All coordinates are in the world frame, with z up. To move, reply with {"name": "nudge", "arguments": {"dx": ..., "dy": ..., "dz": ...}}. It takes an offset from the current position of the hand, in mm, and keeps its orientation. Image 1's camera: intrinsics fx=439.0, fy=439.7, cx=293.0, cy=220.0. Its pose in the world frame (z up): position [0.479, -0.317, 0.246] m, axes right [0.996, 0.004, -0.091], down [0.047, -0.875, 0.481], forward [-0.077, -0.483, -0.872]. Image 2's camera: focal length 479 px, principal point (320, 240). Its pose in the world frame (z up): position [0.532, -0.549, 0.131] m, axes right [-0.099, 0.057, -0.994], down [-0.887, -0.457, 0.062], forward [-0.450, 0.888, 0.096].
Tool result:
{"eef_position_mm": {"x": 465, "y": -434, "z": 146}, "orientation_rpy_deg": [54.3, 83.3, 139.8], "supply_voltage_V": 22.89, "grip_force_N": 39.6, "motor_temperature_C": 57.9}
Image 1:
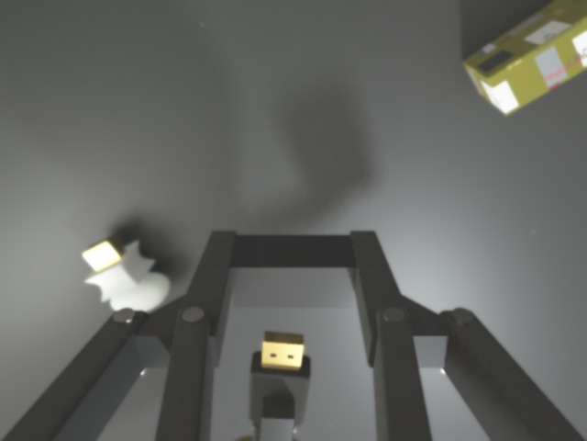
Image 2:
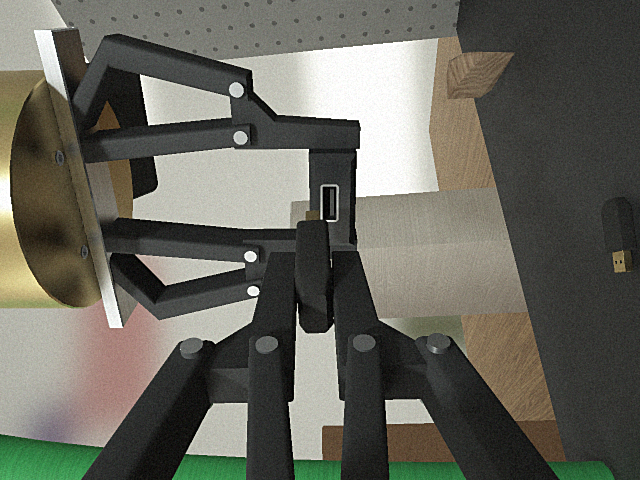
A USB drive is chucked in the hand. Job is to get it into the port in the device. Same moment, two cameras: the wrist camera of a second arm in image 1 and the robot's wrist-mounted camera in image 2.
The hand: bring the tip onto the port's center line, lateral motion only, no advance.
{"name": "nudge", "arguments": {"dx": 3, "dy": 0, "dz": -5}}
